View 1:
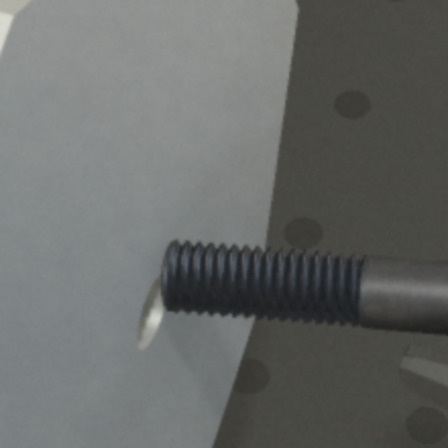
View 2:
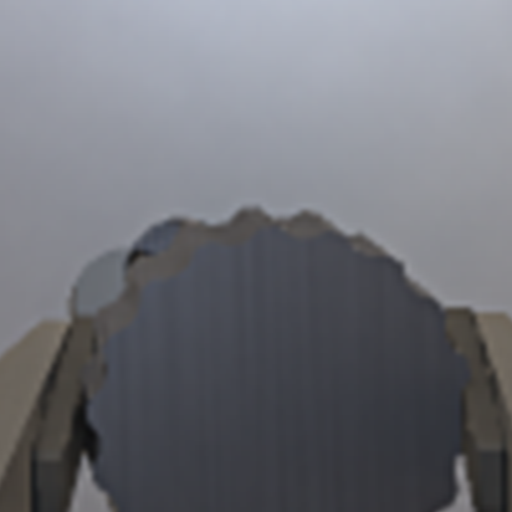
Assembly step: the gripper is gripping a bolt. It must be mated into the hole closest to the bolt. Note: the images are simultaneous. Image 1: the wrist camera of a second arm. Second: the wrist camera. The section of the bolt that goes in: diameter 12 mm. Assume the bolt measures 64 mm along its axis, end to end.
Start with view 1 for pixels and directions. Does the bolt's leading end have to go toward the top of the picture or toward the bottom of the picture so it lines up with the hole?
Down
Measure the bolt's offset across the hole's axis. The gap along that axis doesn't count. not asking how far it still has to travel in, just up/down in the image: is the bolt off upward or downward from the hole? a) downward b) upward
b
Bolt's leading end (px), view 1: (169,275)
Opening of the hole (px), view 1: (152,312)
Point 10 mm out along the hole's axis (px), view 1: (210,329)
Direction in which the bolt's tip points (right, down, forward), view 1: [-0.97, -0.08, 0.22]
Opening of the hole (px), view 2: (131,308)
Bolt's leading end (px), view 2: (180,274)
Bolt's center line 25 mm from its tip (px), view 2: (213,320)
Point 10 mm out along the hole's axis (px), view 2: (124,338)
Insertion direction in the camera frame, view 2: [-0.01, -0.14, 0.99]
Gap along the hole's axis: 1 mm
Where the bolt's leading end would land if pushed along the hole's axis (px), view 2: (181,270)
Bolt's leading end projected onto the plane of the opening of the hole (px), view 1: (162,273)
